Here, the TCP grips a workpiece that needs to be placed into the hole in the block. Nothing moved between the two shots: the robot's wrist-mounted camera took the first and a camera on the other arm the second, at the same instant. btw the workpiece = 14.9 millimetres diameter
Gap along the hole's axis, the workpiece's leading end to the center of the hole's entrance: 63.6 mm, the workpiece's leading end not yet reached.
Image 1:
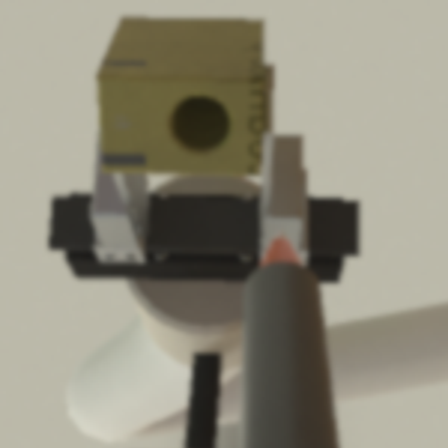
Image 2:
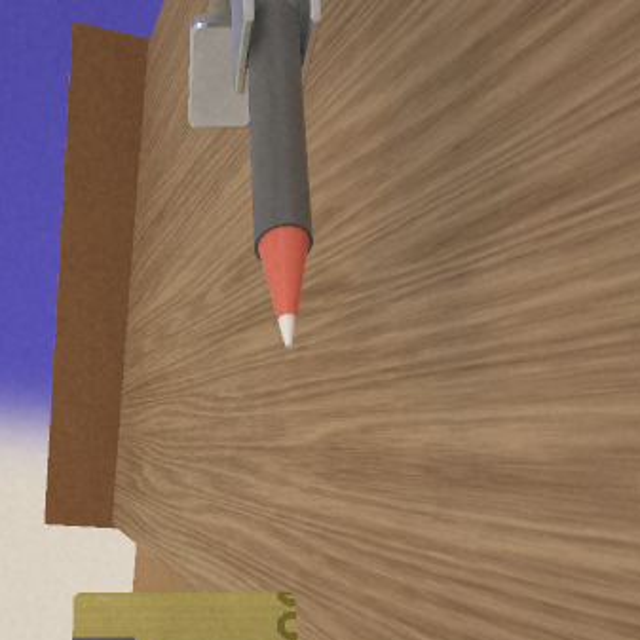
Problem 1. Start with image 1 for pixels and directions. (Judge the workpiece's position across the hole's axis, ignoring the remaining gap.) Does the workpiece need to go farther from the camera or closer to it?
Farther from the camera, by 3 mm.
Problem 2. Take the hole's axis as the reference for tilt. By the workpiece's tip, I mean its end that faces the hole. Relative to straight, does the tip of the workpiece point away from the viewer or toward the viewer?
away
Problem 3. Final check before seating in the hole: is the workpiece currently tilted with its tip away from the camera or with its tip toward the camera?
It is tilted with its tip 4° away from the camera.
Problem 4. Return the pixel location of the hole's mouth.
(200, 124)
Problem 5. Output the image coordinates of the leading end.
(279, 232)
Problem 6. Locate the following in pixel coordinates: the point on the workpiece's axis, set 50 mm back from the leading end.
(285, 350)
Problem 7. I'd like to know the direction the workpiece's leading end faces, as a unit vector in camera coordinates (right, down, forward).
[0.02, -0.44, 0.90]
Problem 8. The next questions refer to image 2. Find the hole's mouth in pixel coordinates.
(207, 602)
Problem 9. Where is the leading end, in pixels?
(288, 345)
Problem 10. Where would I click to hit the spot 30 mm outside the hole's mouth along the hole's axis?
(205, 475)
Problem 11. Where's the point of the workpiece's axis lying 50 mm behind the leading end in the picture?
(280, 182)
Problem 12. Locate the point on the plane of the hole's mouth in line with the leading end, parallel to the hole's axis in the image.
(300, 603)
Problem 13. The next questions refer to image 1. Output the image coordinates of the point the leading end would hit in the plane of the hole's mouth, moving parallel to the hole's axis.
(278, 120)
